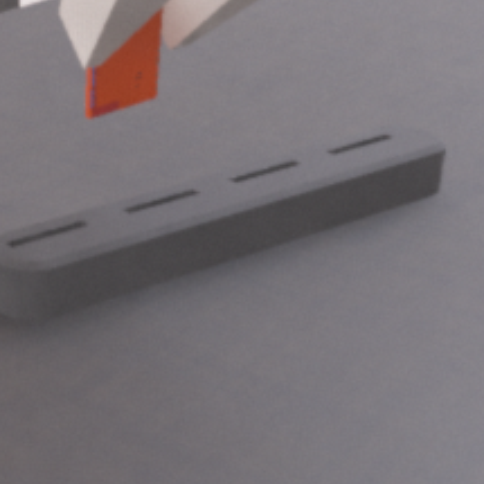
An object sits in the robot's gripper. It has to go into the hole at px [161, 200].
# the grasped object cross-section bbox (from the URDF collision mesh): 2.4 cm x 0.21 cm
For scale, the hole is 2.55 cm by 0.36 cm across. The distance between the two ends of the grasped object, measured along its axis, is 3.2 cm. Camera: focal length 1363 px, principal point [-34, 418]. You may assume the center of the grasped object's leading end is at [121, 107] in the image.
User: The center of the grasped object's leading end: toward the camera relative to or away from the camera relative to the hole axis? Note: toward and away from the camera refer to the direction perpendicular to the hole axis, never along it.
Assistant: away
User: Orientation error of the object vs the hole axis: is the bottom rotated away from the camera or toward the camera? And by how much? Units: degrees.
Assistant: away, 8°
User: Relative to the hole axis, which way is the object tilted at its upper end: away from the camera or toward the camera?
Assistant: toward
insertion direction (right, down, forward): [0.03, 0.86, 0.51]
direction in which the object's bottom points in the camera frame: [0.02, 0.78, 0.63]
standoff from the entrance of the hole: 22 mm
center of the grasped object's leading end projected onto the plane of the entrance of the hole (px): [119, 180]
